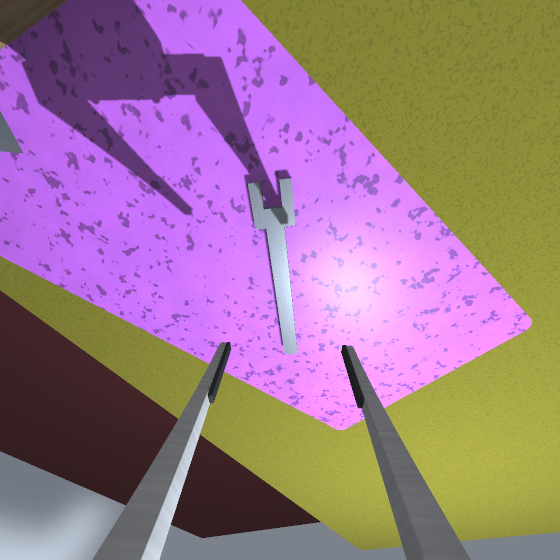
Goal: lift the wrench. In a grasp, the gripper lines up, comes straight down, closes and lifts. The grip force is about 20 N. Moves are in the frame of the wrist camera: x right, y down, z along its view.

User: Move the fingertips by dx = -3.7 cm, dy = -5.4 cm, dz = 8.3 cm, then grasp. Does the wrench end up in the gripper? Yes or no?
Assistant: No

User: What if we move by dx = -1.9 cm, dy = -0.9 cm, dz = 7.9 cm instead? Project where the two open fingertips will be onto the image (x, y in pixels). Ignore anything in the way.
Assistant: [230, 310] and [298, 312]

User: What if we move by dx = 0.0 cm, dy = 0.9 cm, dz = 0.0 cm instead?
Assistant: [231, 360] and [341, 363]
